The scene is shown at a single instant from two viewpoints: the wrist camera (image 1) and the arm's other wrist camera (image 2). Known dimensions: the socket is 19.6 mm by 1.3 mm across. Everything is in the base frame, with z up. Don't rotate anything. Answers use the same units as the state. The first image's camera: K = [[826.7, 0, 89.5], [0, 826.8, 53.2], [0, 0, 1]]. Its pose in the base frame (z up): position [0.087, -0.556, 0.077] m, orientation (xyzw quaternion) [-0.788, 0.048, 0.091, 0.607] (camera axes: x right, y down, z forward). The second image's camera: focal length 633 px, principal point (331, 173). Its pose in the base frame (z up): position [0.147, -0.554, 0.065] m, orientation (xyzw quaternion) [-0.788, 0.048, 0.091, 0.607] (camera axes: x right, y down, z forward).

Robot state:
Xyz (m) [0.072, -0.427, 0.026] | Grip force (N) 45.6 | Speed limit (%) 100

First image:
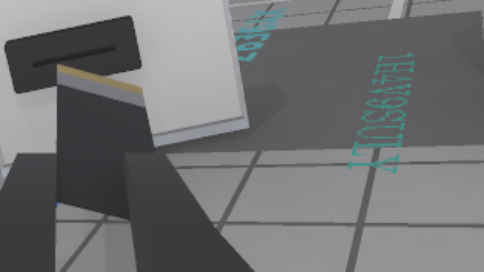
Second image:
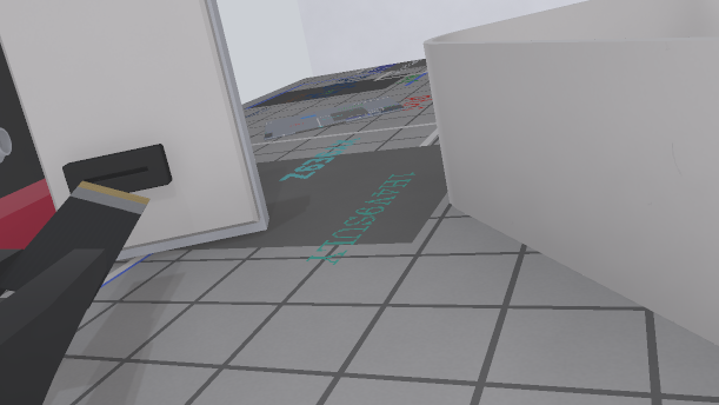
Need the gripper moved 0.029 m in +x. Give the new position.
[0.101, -0.427, 0.026]
